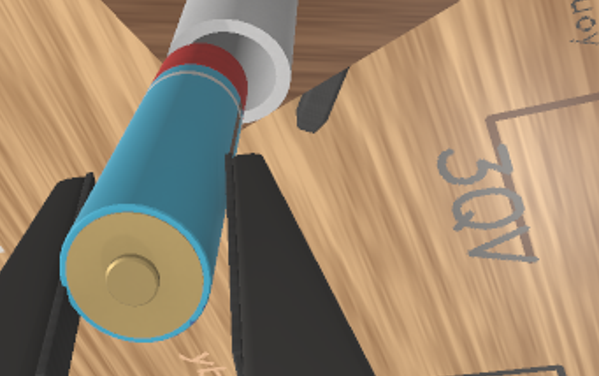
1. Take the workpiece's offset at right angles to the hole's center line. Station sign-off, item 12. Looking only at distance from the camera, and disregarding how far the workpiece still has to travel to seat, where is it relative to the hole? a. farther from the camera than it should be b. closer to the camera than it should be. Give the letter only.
a
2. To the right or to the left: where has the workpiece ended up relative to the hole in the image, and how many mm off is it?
To the left, 4.3 mm
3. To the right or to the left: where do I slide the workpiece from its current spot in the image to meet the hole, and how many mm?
To the right, 4.3 mm
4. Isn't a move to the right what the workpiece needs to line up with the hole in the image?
Yes
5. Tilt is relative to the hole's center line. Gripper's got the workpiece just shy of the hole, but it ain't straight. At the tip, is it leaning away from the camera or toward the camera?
Away
